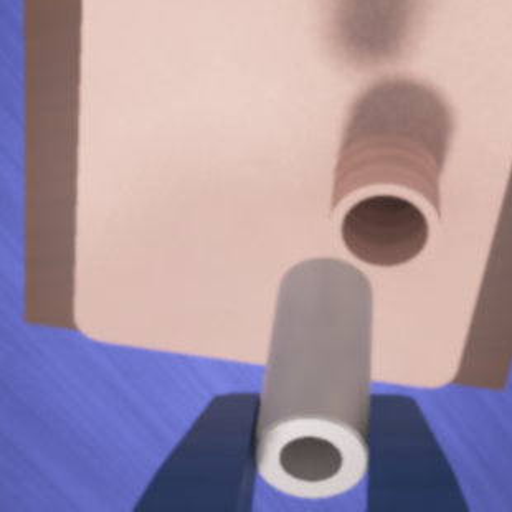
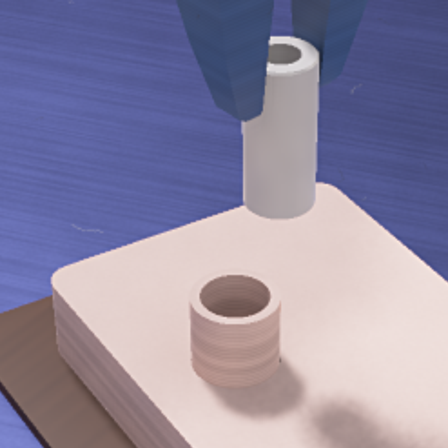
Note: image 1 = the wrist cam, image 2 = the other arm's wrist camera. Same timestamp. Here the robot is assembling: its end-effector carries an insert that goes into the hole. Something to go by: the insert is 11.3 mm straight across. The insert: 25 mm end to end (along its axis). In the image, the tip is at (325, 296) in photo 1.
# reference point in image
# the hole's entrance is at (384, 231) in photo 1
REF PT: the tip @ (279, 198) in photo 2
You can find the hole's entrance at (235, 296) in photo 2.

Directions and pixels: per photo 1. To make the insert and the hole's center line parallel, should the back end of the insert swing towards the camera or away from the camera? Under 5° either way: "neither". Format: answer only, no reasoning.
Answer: neither

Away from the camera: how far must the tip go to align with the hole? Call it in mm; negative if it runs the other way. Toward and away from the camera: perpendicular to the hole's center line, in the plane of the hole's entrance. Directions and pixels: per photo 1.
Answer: 2.4

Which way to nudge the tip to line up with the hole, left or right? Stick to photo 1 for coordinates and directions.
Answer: Right

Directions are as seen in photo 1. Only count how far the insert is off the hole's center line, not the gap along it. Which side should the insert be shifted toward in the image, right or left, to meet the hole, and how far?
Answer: Right, 6.8 mm

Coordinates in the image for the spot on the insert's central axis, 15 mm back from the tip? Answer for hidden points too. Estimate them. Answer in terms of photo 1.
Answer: (317, 386)

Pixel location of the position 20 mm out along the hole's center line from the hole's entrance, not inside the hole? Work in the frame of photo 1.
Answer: (381, 331)

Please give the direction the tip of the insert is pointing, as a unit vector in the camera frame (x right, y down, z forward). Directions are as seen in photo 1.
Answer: [0.02, -0.49, 0.87]

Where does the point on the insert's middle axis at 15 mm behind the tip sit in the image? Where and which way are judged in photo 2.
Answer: (280, 114)

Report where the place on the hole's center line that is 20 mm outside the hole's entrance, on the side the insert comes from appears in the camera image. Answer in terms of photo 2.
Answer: (234, 191)

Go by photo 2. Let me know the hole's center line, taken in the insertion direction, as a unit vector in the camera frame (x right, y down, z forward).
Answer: [-0.02, 0.74, 0.67]

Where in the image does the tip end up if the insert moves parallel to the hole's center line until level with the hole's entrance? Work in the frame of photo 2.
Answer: (277, 288)

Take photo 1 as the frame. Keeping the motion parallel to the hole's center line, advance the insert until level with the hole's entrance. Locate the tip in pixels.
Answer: (334, 212)

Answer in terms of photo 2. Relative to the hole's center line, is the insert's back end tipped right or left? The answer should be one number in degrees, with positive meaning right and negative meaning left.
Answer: 0
